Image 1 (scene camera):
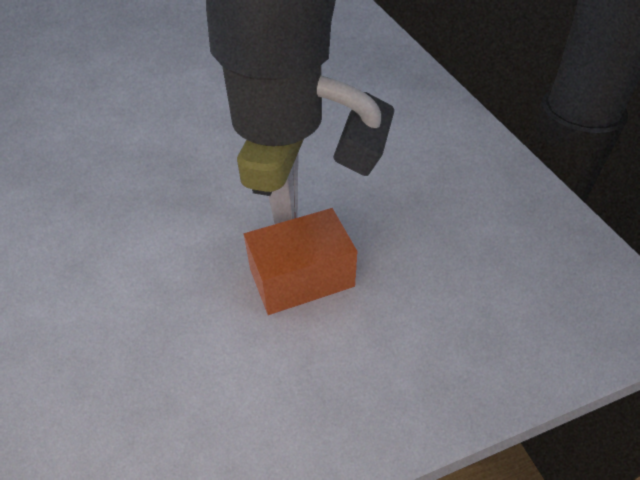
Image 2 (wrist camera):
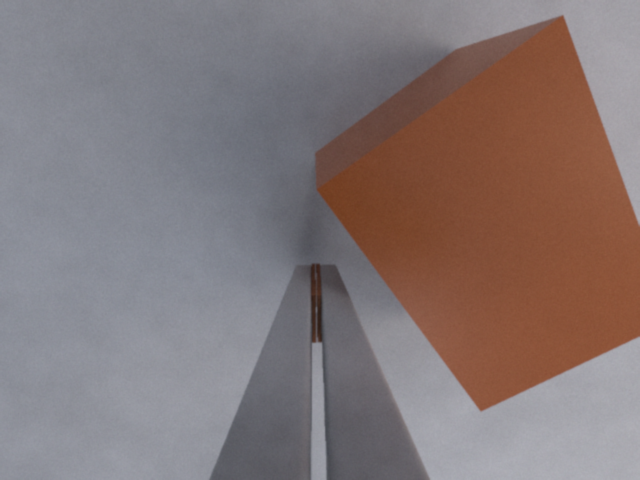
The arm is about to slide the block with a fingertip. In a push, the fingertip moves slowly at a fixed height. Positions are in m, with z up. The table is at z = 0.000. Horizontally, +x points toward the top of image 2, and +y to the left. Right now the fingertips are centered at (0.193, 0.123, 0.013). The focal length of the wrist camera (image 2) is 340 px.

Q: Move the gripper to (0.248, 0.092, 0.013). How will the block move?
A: It slides, and turns clockwise by about 45° (seen from above).

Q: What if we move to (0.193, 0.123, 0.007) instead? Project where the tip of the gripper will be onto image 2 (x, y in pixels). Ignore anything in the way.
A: (315, 276)
